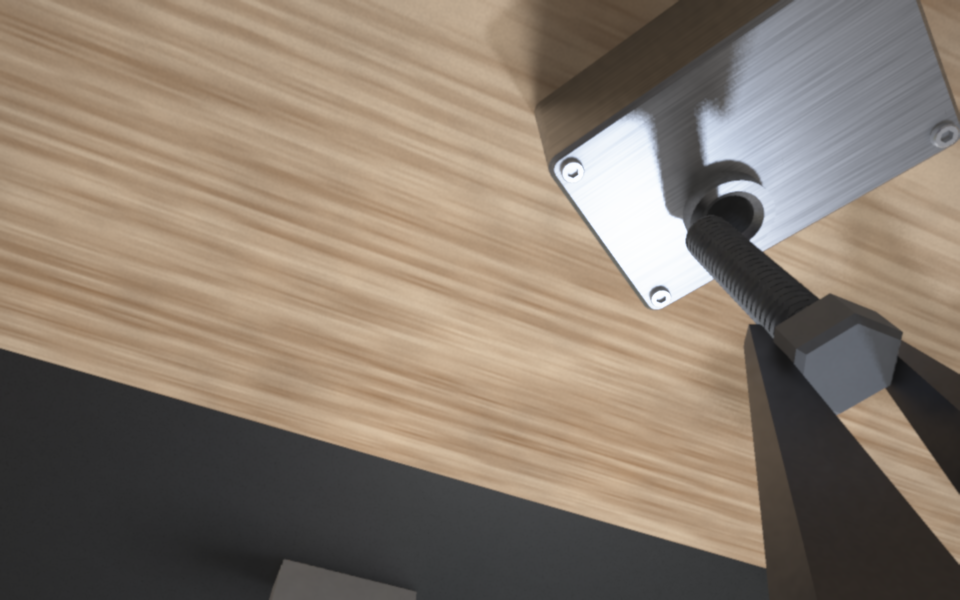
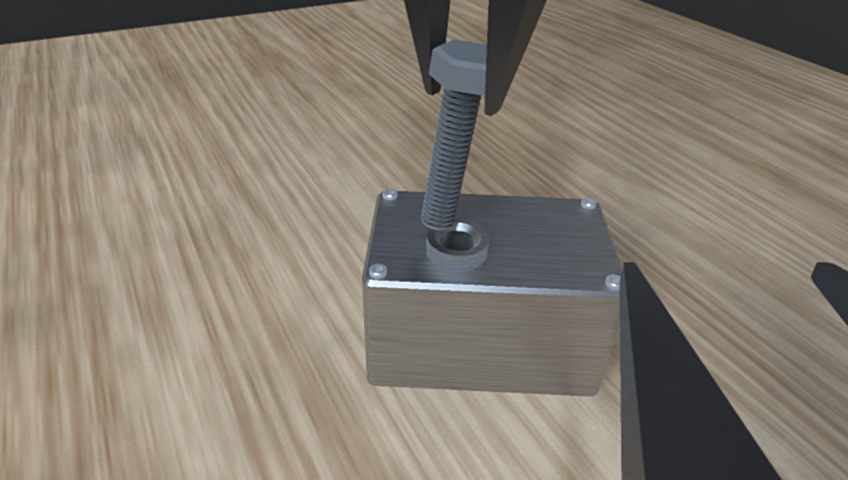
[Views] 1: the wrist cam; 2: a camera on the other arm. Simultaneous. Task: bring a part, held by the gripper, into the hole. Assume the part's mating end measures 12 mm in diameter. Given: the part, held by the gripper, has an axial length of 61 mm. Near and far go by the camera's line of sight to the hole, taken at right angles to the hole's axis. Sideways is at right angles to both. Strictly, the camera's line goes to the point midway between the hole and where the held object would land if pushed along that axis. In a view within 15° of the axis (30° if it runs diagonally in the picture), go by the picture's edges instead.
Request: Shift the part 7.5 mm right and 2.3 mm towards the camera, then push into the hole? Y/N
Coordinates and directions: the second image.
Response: No. Swing the part's back end 6.7 degrees left, pivoting on its leading end. Then make that move, and slide it straight in.
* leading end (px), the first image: [706, 236]
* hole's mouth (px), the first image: [732, 220]
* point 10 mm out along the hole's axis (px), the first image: [745, 237]
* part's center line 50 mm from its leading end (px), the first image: [815, 338]
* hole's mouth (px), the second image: [457, 236]
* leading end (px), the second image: [437, 221]
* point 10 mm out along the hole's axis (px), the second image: [459, 212]
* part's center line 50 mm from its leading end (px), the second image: [463, 86]
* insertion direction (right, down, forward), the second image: [-0.03, 0.79, 0.61]
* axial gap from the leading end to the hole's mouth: 4.4 mm
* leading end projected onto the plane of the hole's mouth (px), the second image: [436, 231]
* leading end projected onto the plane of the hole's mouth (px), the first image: [701, 228]
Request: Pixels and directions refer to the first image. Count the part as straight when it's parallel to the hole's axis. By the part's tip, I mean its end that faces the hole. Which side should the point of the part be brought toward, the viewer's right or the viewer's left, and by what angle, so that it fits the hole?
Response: The viewer's right, 6.7°
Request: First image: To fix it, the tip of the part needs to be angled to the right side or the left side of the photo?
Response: It needs to be angled to the right side.
